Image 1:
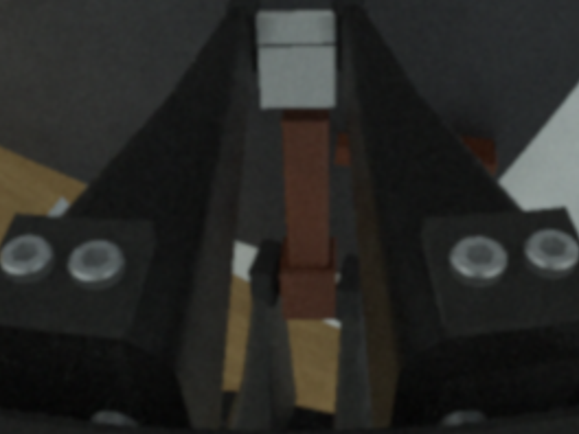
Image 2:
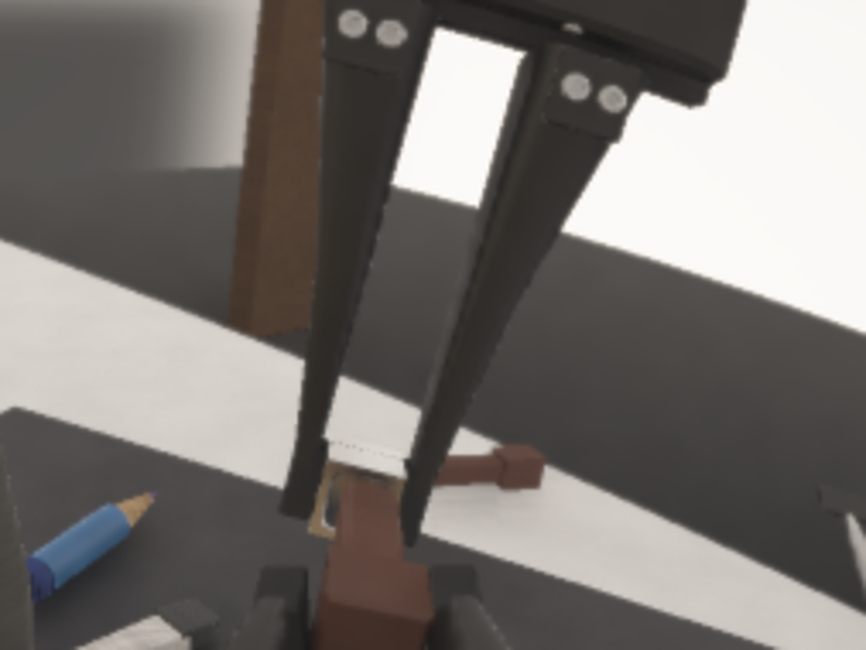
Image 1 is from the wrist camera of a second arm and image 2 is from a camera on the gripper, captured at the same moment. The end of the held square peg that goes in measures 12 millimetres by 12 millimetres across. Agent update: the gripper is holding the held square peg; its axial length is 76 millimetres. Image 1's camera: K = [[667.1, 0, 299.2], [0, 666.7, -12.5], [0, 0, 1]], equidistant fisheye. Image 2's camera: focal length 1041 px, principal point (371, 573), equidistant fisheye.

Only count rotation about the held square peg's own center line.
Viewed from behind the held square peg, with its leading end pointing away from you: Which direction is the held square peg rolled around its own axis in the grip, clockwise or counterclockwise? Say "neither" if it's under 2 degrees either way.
clockwise

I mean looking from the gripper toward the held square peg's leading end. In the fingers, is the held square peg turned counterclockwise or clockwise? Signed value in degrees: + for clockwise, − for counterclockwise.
+14
